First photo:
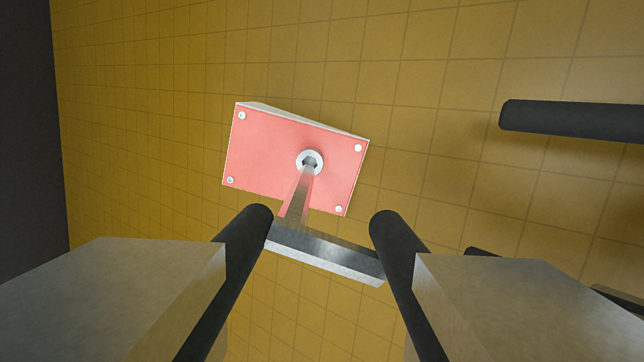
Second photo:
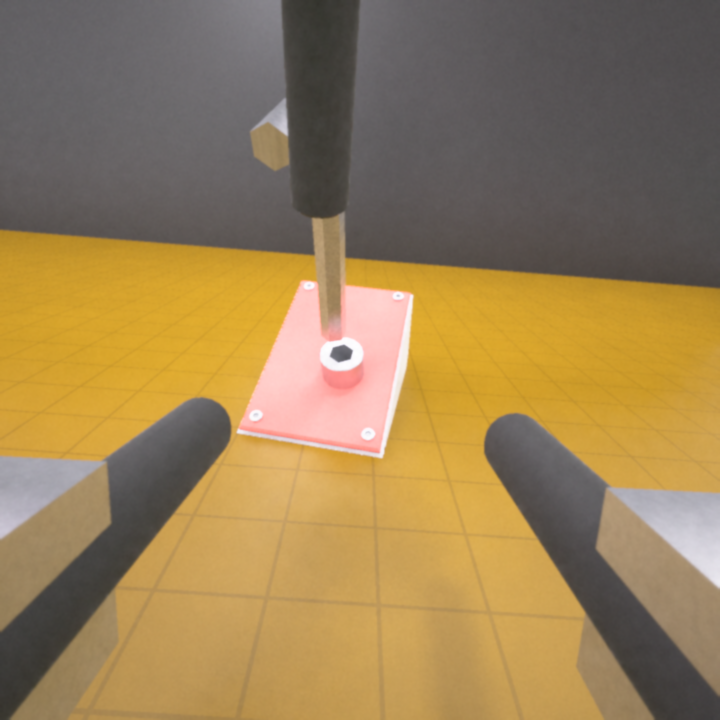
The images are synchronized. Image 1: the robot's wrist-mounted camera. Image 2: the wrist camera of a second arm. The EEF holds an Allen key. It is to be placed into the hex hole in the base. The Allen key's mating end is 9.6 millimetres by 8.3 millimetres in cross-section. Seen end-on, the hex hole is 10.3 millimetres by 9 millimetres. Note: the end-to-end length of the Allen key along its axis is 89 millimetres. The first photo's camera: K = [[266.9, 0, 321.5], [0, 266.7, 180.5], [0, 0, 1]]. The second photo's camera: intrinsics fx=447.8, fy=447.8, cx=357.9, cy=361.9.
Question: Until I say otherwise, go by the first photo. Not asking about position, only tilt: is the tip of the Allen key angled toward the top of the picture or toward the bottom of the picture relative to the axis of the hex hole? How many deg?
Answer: Down, 2.4°
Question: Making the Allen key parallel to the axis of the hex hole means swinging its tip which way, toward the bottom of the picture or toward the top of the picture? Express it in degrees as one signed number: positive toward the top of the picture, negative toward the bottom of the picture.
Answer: 2.4
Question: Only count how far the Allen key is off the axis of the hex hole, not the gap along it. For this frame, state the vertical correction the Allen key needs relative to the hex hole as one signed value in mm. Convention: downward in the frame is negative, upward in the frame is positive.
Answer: +2.3 mm
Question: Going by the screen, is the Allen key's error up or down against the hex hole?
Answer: The error is down on the screen.
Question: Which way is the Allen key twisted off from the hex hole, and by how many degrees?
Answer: Clockwise, 5.4°
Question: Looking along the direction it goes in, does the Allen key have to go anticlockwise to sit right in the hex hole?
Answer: Yes
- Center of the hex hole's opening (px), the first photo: (309, 163)
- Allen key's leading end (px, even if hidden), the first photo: (307, 171)
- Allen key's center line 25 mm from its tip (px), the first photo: (303, 182)
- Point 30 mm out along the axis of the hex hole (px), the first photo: (305, 177)
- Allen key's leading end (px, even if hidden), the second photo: (333, 334)
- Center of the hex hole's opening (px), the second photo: (341, 353)
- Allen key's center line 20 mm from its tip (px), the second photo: (331, 295)
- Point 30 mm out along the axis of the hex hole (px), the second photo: (336, 297)
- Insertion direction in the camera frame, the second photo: [0.03, 0.63, 0.77]
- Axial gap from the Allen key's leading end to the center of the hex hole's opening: 10.6 mm
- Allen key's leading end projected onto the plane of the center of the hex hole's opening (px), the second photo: (335, 352)
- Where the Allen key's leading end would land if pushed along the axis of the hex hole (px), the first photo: (308, 167)
